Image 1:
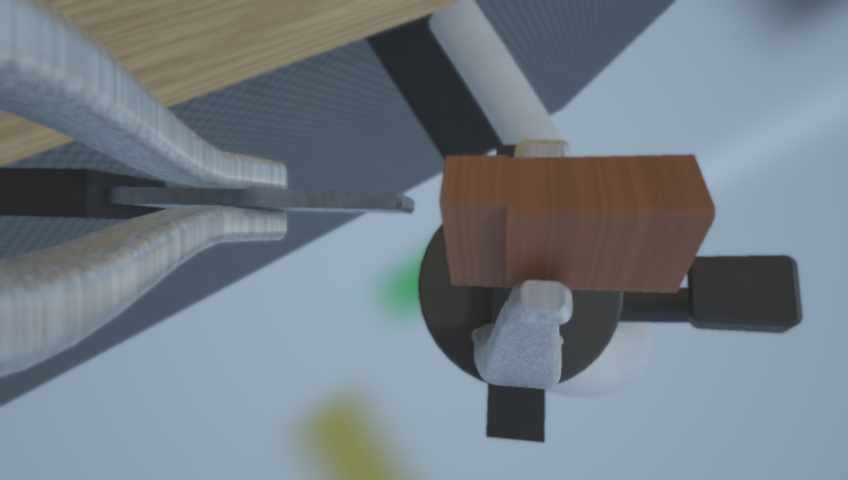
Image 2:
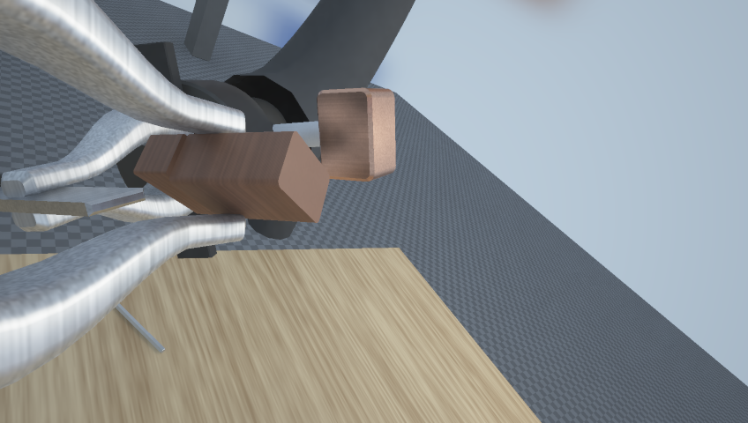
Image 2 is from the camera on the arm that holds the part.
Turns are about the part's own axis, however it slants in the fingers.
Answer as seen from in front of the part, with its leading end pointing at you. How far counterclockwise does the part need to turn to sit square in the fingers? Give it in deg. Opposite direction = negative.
-27
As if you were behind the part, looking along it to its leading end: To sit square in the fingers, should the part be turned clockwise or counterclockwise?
Counterclockwise
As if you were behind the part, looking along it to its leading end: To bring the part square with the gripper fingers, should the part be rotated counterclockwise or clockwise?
Counterclockwise
